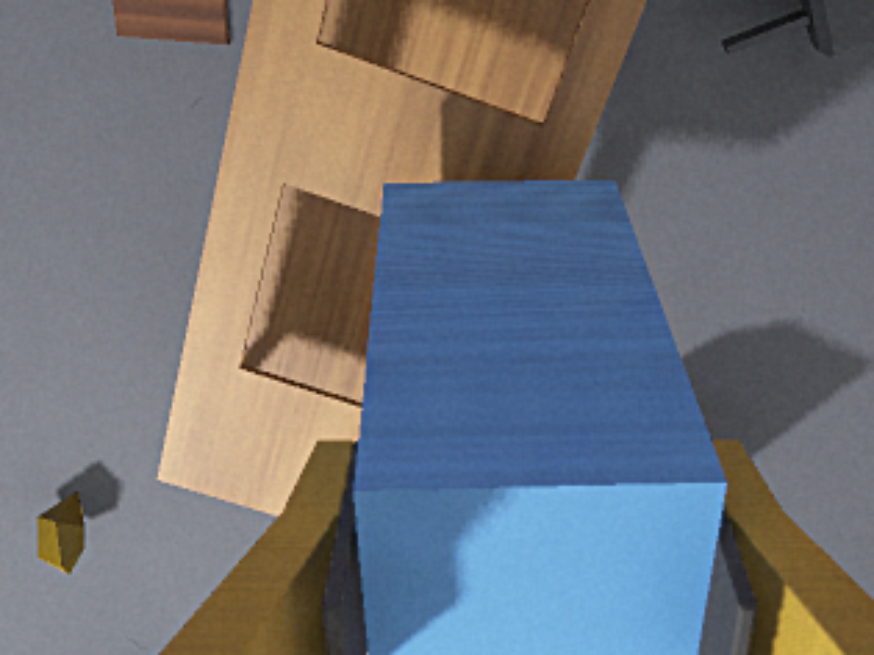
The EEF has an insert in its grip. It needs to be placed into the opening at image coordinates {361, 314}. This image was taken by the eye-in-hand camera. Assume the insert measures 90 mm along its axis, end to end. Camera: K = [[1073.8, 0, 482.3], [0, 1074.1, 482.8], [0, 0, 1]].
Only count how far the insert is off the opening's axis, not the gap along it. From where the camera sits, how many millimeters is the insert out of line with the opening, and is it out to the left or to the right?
25 mm, to the right
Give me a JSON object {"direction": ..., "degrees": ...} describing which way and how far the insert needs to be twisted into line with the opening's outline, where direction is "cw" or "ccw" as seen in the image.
{"direction": "cw", "degrees": 19}
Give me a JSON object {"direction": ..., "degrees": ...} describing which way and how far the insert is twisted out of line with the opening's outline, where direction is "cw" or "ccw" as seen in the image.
{"direction": "ccw", "degrees": 19}
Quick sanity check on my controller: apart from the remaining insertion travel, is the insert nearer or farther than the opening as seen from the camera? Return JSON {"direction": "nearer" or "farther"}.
{"direction": "nearer"}
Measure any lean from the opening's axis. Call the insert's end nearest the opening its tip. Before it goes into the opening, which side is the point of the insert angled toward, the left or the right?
It's angled toward the left.
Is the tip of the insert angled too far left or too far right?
Too far left
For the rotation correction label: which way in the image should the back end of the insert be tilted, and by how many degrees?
Left, 6°
